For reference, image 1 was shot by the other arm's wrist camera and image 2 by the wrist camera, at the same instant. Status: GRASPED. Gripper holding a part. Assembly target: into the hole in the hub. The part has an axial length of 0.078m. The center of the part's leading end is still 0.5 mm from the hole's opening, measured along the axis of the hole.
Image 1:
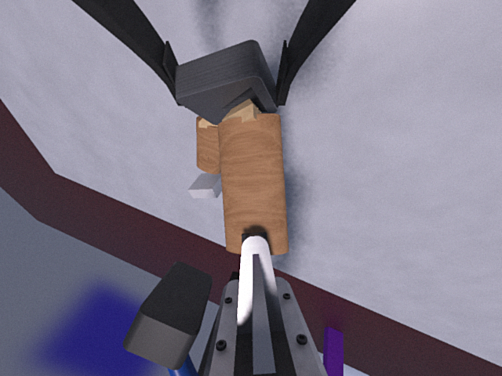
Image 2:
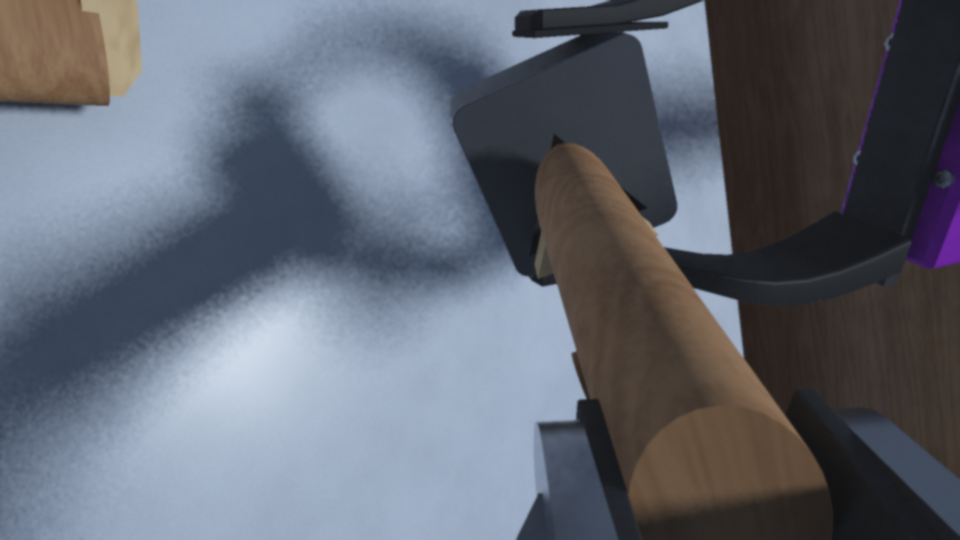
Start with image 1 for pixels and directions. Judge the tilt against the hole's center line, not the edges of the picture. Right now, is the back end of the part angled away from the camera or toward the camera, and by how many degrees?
Away from the camera, 4 degrees
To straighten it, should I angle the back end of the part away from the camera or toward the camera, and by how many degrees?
Toward the camera, 4 degrees
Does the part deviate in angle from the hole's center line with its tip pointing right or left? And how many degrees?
0 deg
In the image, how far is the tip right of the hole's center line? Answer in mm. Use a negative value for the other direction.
0.6
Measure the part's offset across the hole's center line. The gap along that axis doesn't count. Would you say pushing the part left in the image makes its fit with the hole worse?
No
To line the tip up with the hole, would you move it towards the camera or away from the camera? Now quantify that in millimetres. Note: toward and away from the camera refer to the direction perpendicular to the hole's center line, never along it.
0.3 mm towards
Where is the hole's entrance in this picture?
x=245, y=104
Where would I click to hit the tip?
x=246, y=105
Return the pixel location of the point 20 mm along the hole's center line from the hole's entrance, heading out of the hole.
x=247, y=141
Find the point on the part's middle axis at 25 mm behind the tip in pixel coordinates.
x=249, y=152
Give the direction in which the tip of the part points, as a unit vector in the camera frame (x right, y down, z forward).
[-0.07, -1.00, -0.01]
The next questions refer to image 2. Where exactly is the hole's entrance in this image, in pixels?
x=577, y=201
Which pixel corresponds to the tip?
x=576, y=205
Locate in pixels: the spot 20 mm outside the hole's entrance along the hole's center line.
x=604, y=242
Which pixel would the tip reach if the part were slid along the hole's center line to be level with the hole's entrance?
x=575, y=204
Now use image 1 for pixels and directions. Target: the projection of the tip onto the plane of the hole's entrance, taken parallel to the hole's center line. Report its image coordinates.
x=246, y=104
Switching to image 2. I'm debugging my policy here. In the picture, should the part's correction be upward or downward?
Upward
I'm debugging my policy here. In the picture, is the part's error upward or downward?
Downward
